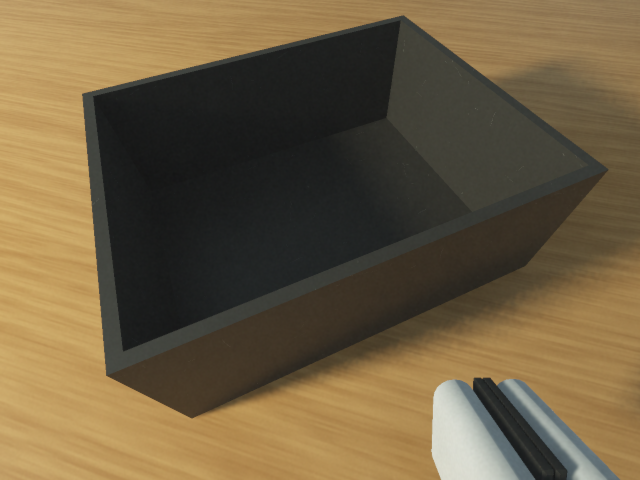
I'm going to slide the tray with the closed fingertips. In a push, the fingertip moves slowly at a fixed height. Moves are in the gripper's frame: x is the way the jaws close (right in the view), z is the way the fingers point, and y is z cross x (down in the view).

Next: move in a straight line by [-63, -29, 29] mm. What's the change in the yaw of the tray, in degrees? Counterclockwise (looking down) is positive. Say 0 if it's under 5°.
-19

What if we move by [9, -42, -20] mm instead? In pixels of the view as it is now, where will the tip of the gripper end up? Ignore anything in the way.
[604, 265]

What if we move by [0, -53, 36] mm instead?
[438, 187]

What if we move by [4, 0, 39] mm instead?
[440, 343]

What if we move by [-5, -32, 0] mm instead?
[464, 290]

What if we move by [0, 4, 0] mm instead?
[477, 438]

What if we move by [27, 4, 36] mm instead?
[514, 359]
